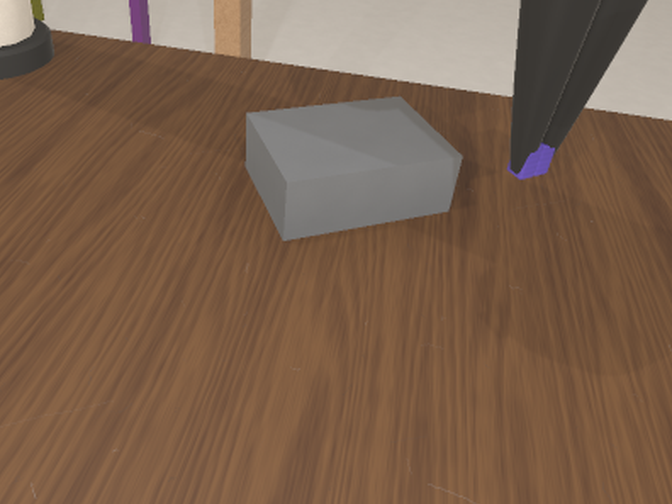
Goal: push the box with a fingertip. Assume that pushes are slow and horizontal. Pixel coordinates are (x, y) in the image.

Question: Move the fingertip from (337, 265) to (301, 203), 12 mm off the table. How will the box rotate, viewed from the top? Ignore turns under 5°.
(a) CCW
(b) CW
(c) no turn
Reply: b
